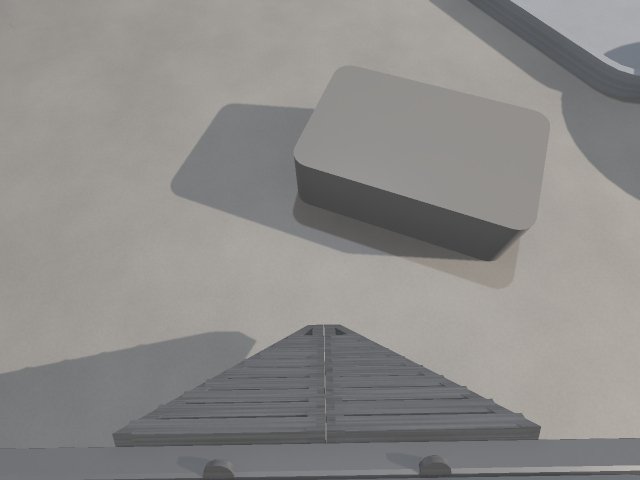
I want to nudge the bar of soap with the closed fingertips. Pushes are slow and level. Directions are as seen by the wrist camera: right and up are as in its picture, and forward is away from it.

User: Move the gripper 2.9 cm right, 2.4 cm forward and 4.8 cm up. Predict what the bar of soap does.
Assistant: It slides along with almost no turn.
